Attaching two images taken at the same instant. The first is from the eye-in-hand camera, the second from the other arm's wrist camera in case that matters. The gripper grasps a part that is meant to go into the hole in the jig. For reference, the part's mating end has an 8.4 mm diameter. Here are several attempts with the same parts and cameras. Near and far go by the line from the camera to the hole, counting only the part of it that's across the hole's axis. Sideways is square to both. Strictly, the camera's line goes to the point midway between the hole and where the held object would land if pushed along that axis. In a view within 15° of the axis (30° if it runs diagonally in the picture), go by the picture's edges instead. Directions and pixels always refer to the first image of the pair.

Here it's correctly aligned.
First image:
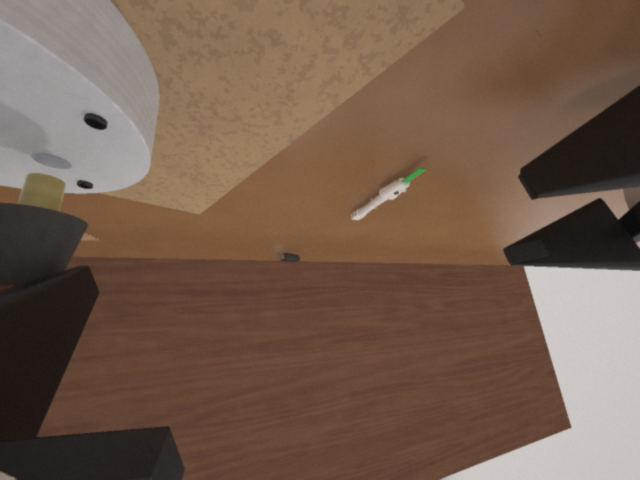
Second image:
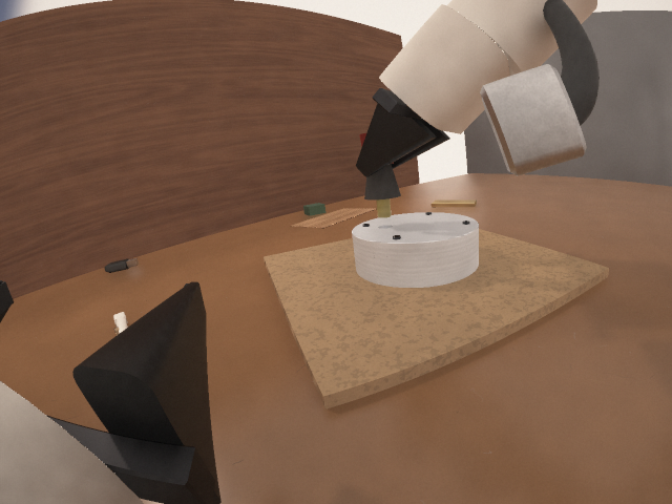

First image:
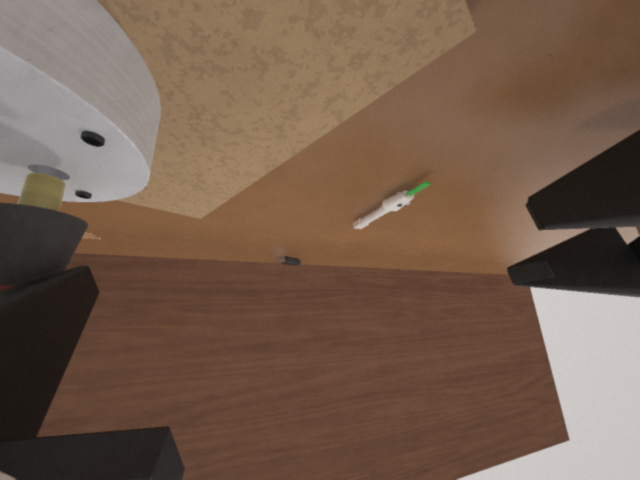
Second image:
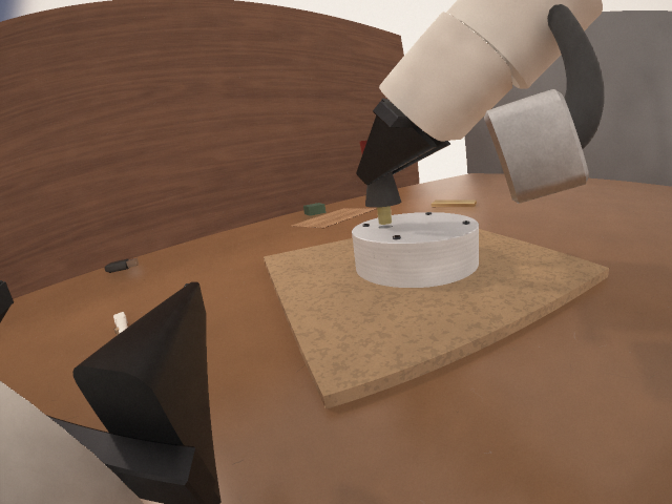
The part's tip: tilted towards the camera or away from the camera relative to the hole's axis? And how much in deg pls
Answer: Away, 2°
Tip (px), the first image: (47, 179)
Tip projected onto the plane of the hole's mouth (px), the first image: (49, 172)

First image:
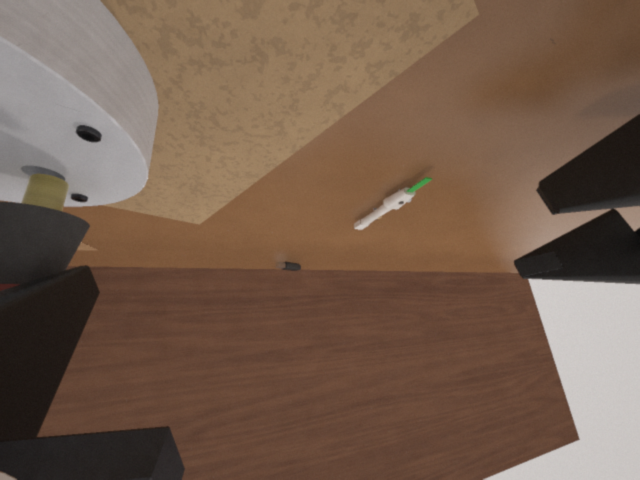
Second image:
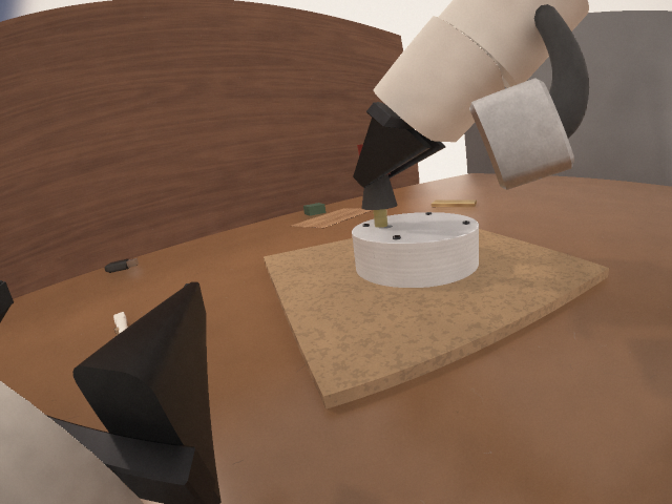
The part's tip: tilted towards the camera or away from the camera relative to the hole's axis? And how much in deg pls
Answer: 0°
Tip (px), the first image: (50, 180)
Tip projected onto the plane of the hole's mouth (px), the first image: (50, 180)

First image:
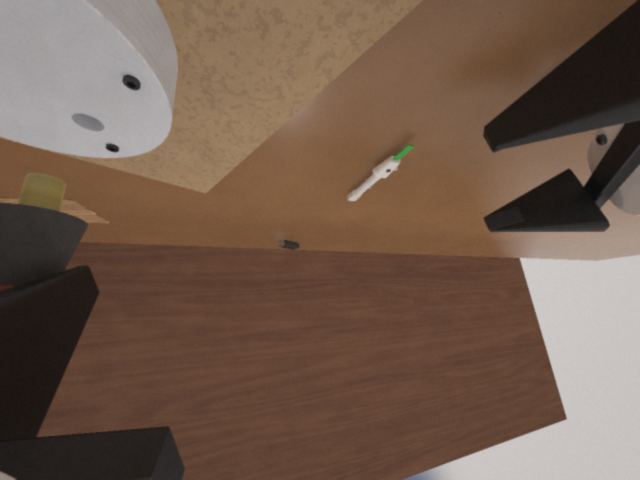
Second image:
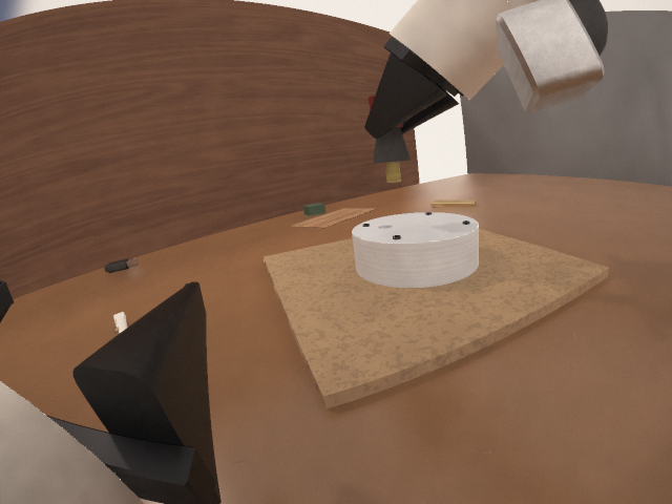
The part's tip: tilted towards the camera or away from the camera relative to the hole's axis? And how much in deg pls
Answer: 0°
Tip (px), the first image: (47, 179)
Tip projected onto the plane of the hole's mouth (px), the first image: (67, 105)
